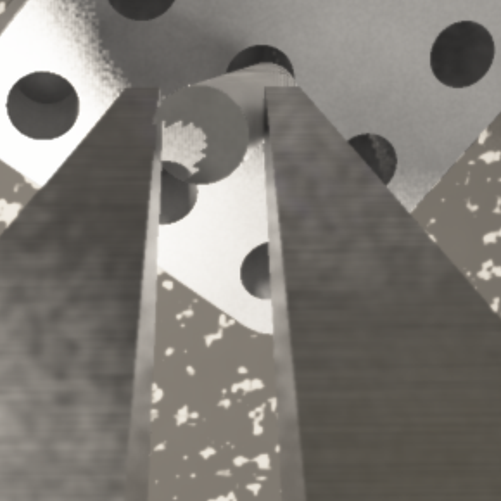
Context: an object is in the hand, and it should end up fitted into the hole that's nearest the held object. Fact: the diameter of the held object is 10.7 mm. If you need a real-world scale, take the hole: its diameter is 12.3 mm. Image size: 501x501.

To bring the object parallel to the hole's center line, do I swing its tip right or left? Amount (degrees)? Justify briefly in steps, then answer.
Tip at (267, 94)
50 mm back along its center line: (203, 133)
If it were straight, that would be at (370, 211)
The difference has a component of 160.4 px left
At about 8.89 px/mm, that's 160.4 / 8.89 = 18.0 mm
Its tail end leans asin(18.0 / 50) = 21° that way, so its tip points right
Answer: 21° left
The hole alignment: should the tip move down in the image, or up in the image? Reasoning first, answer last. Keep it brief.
Tip at (267, 94), hole at (259, 79)
Gap along the axis ≈ 3.9 mm
Pushed straight in, it lands at (261, 88)
Its miss has a component of 8.9 px down in the image
Scale that way ≈ 5.63 px/mm
Offset = 8.9 / 5.63 = 1.6 mm
Answer: Up
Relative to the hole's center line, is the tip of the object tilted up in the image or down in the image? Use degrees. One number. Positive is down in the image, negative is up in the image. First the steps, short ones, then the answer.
Tip at (267, 94)
50 mm back along its center line: (203, 133)
If it were straight, that would be at (370, 211)
The difference has a component of 74.6 px up in the image
At about 8.55 px/mm, that's 74.6 / 8.55 = 8.7 mm
Its tail end leans asin(8.7 / 50) = 10° that way, so its tip points down in the image
Answer: 10
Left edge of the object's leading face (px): (238, 94)
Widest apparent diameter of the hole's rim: 71 px
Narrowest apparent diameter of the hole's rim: 67 px
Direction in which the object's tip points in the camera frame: [0.21, -0.13, 0.97]
